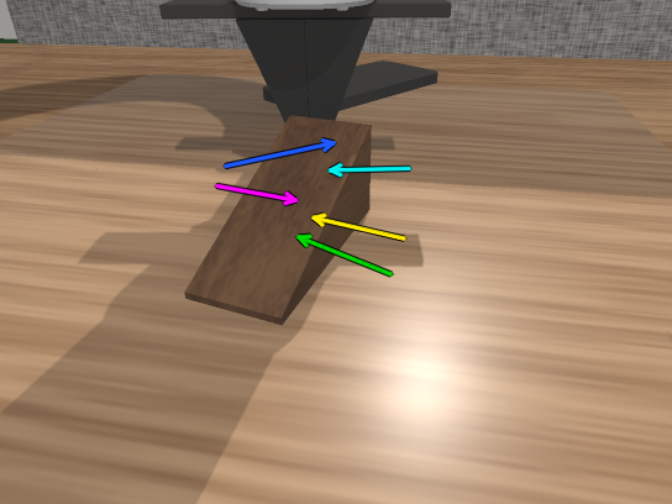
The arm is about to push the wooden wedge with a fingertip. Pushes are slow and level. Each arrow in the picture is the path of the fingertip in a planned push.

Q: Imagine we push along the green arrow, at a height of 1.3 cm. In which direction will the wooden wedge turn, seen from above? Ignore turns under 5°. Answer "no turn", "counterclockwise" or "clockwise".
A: clockwise
